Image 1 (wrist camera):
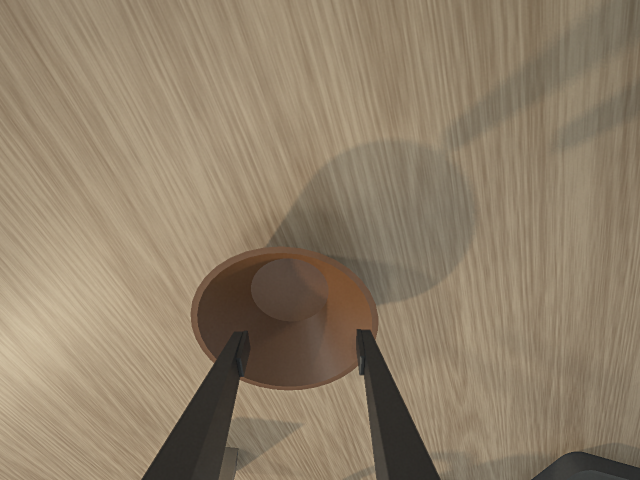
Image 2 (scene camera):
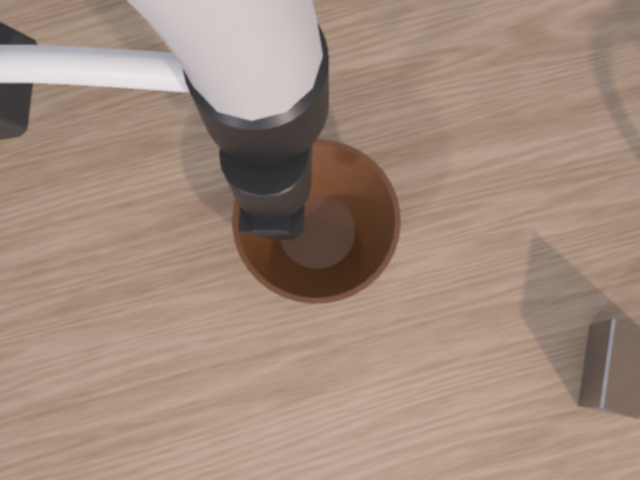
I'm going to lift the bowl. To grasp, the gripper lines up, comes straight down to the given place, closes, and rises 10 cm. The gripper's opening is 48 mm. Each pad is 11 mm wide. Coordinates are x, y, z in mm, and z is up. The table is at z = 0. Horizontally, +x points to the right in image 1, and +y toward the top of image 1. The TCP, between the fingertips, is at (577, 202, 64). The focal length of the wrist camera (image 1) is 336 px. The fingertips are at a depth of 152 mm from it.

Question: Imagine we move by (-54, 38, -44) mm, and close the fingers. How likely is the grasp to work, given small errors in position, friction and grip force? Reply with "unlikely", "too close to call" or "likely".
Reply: unlikely

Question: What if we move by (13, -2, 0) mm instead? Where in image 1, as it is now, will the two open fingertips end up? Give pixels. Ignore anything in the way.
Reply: (278, 342) and (384, 340)

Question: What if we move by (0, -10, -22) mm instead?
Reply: (259, 322) and (351, 321)
